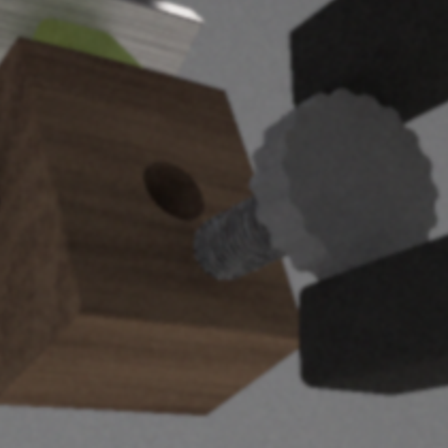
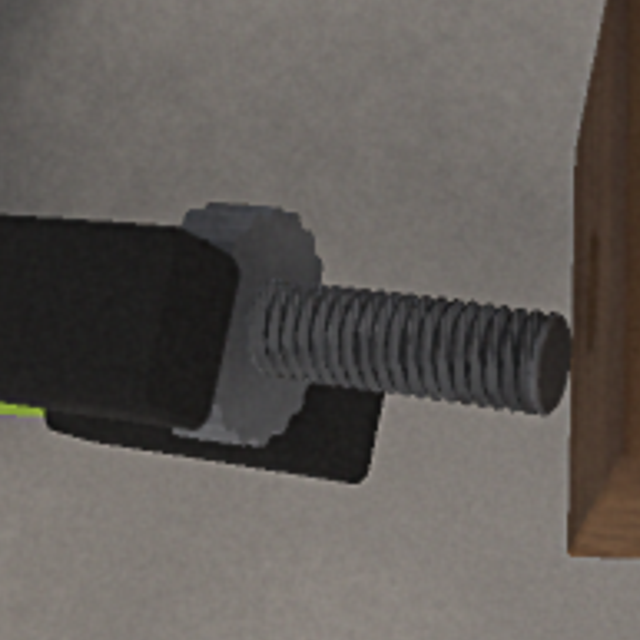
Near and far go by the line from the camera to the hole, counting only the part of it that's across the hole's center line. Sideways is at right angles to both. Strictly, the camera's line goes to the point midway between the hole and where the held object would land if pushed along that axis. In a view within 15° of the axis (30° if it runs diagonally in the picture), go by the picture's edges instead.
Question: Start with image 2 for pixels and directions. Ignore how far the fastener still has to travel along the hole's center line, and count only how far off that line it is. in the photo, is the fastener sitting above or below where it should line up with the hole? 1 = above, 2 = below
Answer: 2

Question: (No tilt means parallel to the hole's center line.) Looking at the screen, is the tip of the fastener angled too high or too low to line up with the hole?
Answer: Too low

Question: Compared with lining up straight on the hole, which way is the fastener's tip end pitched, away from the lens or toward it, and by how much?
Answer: Toward the lens, 22°

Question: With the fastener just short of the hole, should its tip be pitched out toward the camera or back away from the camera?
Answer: Back away from the camera

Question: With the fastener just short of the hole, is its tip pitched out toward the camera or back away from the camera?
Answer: Out toward the camera

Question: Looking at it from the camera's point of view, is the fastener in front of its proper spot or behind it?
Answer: behind

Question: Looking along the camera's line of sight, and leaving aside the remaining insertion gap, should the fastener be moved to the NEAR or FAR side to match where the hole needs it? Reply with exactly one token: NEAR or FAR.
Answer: NEAR
